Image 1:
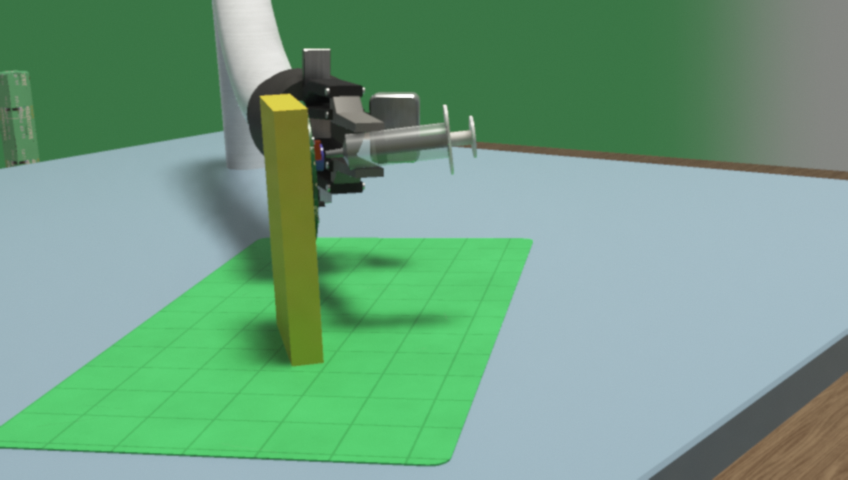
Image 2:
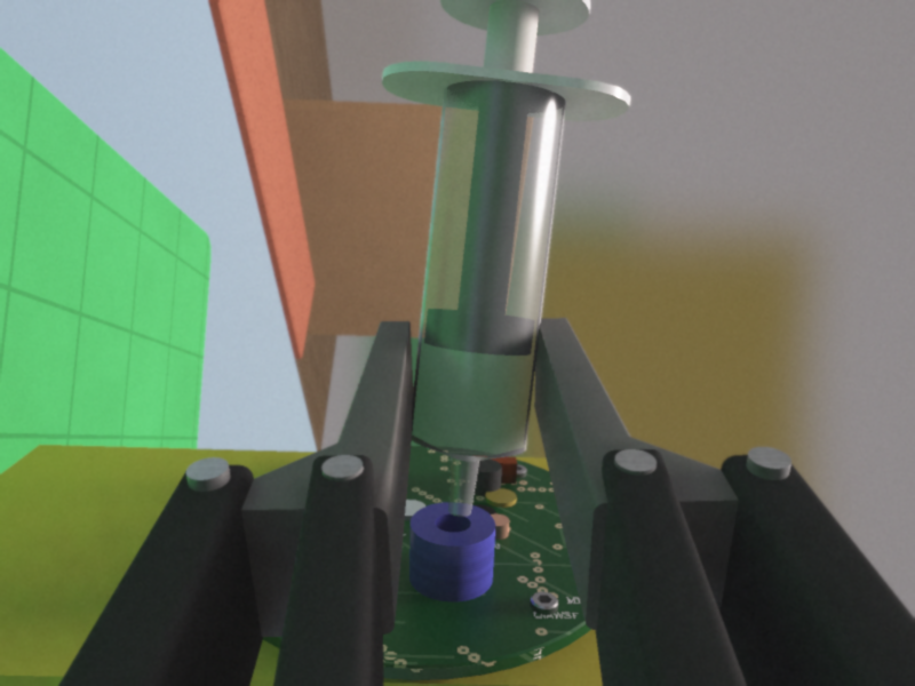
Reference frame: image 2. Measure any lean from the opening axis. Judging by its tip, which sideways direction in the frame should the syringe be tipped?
Right
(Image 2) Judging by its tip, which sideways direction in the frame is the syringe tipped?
Left
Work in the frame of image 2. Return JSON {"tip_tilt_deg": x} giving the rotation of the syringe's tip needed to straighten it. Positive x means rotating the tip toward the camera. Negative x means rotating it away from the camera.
{"tip_tilt_deg": -11}
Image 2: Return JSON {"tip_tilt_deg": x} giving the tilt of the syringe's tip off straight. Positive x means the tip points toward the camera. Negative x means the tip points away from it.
{"tip_tilt_deg": 11}
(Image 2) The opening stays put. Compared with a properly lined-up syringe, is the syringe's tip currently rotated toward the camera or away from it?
The tip is rotated 11° toward the camera.
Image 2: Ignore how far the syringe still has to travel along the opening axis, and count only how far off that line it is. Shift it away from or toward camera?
Away
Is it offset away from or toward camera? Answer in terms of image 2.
Toward
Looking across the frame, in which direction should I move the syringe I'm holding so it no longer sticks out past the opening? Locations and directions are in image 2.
To the left.
